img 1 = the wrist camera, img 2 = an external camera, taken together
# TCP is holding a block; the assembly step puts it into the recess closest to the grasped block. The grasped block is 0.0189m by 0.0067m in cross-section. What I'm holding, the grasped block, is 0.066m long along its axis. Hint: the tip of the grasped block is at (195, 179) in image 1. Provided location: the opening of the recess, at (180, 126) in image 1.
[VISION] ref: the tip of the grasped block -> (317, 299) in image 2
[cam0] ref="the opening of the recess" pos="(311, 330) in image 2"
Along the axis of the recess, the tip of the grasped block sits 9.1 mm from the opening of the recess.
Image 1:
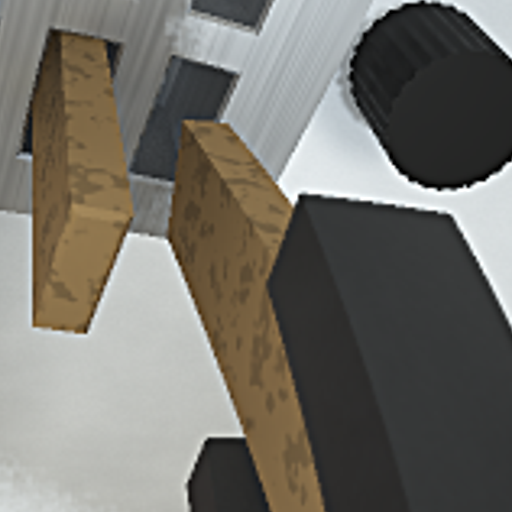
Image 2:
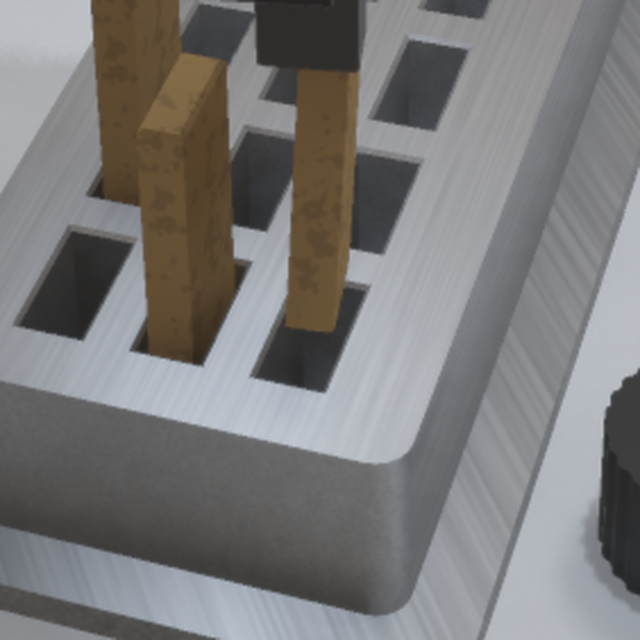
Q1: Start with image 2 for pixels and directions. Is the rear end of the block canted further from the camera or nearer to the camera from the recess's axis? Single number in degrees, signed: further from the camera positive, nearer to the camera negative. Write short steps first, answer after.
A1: Tip at (317, 299)
30 mm back along its center line: (328, 104)
If it were straight, that would be at (314, 130)
The difference has a component of 30.0 px further from the camera
At about 4.63 px/mm, that's 30.0 / 4.63 = 6.5 mm
Its rear end leans asin(6.5 / 30) = 13° that way, so its tip points nearer to the camera
=> 13
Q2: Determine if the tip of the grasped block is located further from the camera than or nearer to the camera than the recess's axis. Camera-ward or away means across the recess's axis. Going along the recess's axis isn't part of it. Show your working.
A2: Image 2: tip at (317, 299), recess at (311, 330)
Image 1: tip at (195, 179), recess at (180, 126)
Let g be the gap along the axis, d the offset away from image 2's camera, and s the offset to the right in image 2
s ≈ 0.9 mm
In image 2 it looks 4.3 mm out along the axis: 0.74 g + 0.68 d = 4.3
In image 1 it looks 8.1 mm out along the axis: 0.55 g - 0.81 d + 0.22 s = 8.1
Solving: g = 9.1 mm, d = -3.6 mm
=> Nearer
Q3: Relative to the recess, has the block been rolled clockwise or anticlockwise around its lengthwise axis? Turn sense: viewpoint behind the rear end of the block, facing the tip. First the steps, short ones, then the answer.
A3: Across its tip, its midline runs from (299, 297) to (335, 301)
Matched to the recess, that would run from (299, 295) to (335, 302)
So it's rolled about 10° anticlockwise
=> Anticlockwise
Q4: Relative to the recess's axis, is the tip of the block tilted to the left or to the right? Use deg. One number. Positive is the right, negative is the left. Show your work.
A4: Tip at (317, 299)
30 mm back along its center line: (328, 104)
If it were straight, that would be at (314, 130)
The difference has a component of 14.1 px to the right
At about 7.47 px/mm, that's 14.1 / 7.47 = 1.9 mm
Its rear end leans asin(1.9 / 30) = 4° that way, so its tip points to the left
=> -4
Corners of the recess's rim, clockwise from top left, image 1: (174, 59), (235, 76), (186, 187), (129, 175)
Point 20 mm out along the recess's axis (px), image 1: (202, 205)
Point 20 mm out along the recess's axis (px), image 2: (309, 222)
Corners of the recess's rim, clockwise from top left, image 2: (300, 274), (365, 287), (322, 389), (254, 375)
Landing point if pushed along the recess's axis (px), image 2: (318, 347)
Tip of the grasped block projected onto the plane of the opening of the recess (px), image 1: (185, 145)
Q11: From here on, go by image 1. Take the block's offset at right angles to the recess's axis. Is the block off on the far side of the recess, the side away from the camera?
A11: Yes
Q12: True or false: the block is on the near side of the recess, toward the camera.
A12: False
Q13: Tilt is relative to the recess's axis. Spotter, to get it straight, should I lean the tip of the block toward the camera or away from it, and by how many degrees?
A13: Toward the camera, 11°
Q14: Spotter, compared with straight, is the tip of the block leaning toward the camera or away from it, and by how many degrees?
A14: Away from the camera, 11°
